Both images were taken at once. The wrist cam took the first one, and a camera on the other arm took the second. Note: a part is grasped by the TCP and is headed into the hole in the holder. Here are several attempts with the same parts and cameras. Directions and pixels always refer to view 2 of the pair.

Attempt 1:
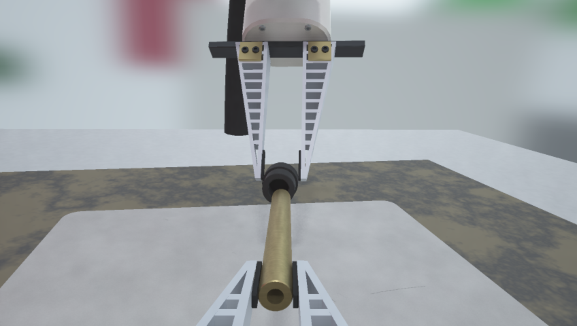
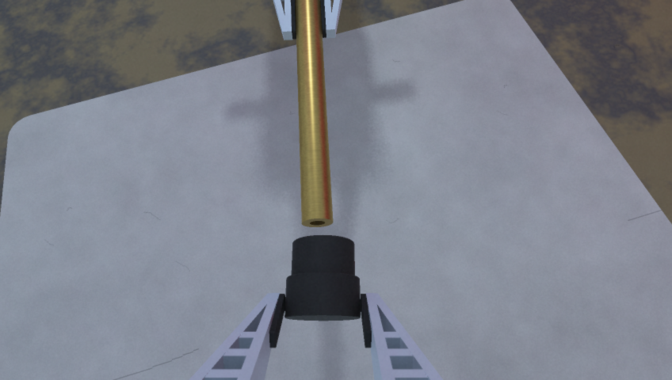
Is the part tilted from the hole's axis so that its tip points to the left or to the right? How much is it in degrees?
Right, 3 degrees
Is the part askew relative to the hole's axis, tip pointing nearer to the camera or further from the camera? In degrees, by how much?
Further, 1 degree
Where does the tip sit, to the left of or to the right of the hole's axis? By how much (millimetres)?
Left, 2 mm
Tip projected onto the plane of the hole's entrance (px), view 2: (317, 244)
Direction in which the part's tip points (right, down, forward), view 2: [0.06, 0.93, -0.35]

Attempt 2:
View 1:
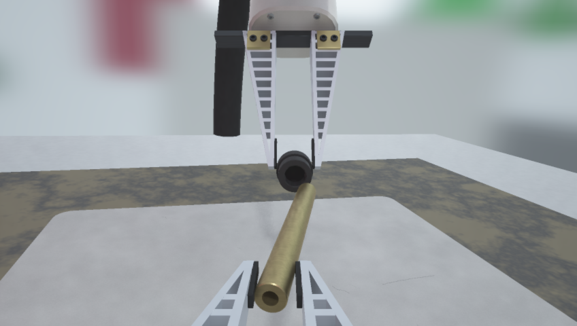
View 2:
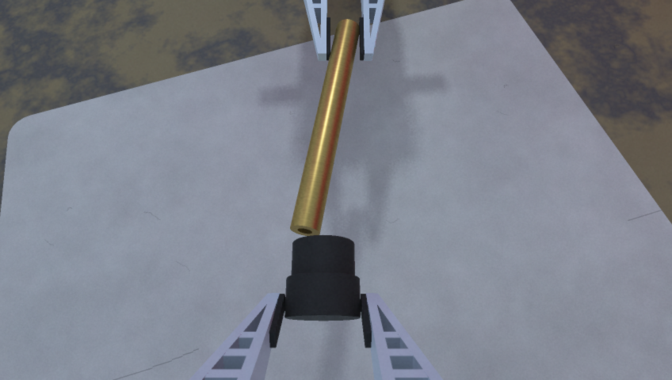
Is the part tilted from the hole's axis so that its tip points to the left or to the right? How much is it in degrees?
Left, 10 degrees
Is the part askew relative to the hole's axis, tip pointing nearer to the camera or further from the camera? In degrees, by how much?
Nearer, 2 degrees
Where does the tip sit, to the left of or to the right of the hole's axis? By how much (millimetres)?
Left, 6 mm
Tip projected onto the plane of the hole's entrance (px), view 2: (304, 248)
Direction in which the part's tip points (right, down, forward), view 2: [-0.17, 0.90, -0.41]

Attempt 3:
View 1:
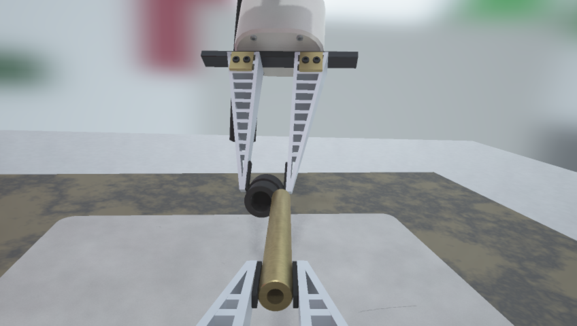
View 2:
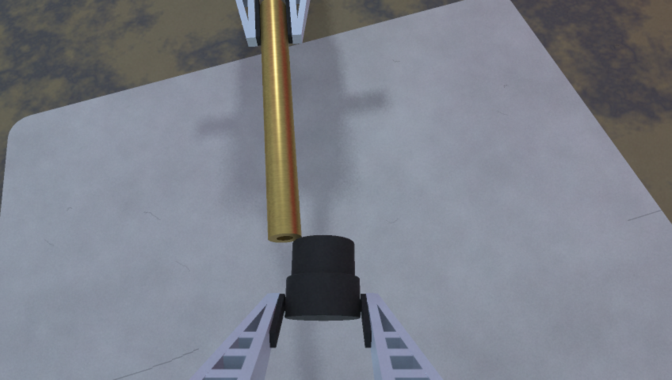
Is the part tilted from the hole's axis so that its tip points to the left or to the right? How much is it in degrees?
Right, 6 degrees
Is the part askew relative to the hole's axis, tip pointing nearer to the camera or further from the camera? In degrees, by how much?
0 degrees
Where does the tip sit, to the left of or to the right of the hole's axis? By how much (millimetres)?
Left, 13 mm
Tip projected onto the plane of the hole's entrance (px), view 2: (284, 240)
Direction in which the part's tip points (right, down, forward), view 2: [0.10, 0.92, -0.37]

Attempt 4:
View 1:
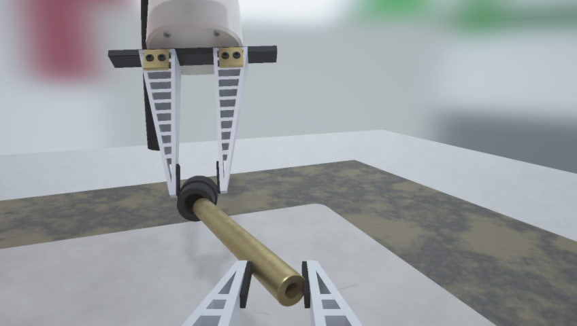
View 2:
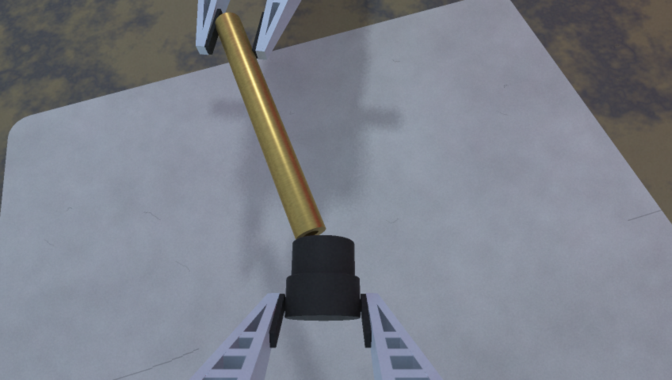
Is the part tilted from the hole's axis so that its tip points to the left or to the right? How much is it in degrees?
Right, 22 degrees
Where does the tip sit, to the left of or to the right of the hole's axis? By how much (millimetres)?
Left, 4 mm
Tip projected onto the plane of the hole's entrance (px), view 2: (310, 243)
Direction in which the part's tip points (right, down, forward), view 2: [0.37, 0.86, -0.34]
